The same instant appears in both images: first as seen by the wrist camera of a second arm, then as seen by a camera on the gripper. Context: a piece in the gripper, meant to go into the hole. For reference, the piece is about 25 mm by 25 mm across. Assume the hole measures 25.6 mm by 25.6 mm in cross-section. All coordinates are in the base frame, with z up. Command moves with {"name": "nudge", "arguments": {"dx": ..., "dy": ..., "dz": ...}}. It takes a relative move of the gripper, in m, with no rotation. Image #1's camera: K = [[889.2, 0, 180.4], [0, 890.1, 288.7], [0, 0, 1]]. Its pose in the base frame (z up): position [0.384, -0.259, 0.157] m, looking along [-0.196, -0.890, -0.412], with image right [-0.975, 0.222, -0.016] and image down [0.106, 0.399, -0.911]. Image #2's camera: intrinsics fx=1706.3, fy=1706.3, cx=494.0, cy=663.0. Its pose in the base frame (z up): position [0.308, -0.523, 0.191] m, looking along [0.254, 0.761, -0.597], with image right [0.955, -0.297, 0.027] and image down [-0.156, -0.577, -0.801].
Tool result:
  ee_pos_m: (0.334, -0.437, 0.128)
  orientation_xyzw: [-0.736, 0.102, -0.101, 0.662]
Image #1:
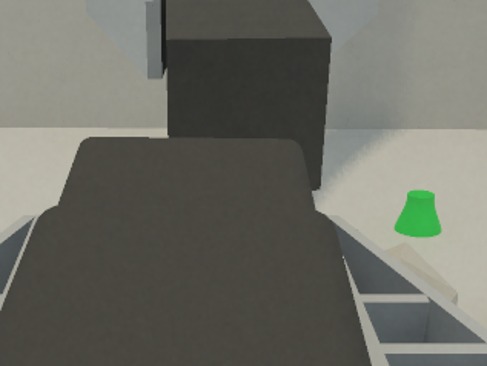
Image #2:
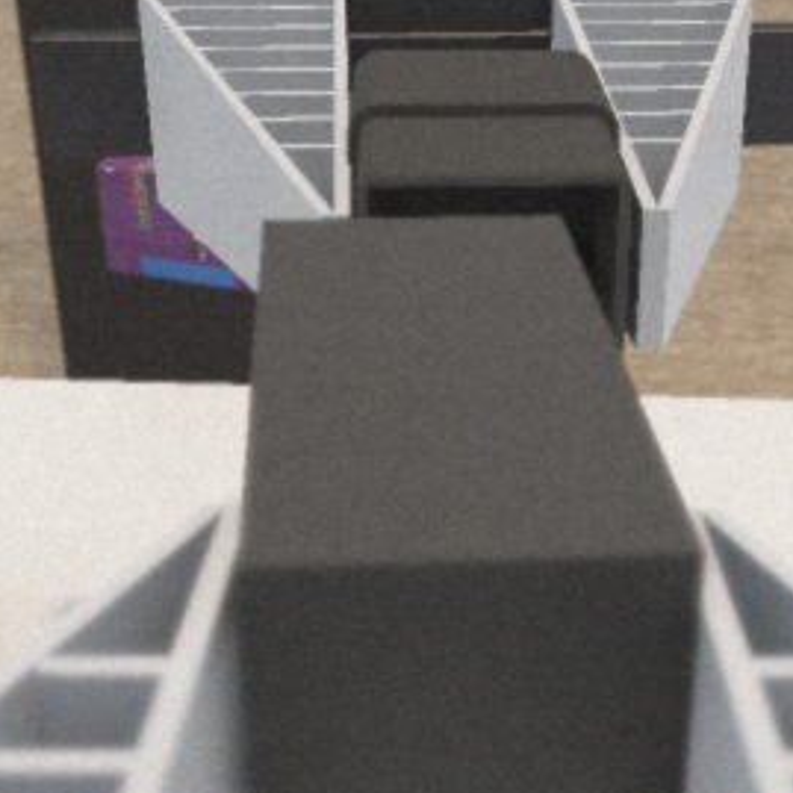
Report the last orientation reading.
[-0.736, 0.102, -0.101, 0.662]
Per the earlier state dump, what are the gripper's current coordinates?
(0.334, -0.437, 0.128)
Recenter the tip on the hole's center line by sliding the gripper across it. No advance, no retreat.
{"name": "nudge", "arguments": {"dx": 0.008, "dy": -0.003, "dz": -0.006}}
